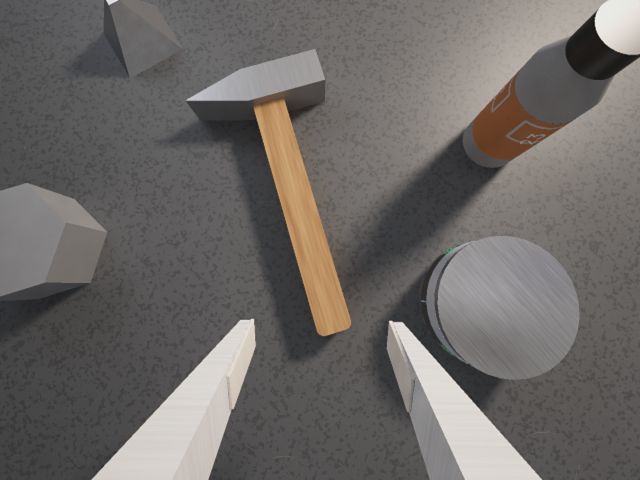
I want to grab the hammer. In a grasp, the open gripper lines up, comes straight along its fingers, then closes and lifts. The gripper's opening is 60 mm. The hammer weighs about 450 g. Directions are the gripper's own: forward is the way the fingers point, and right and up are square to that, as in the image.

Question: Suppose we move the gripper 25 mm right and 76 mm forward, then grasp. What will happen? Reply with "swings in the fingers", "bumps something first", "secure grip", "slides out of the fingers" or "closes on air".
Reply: bumps something first
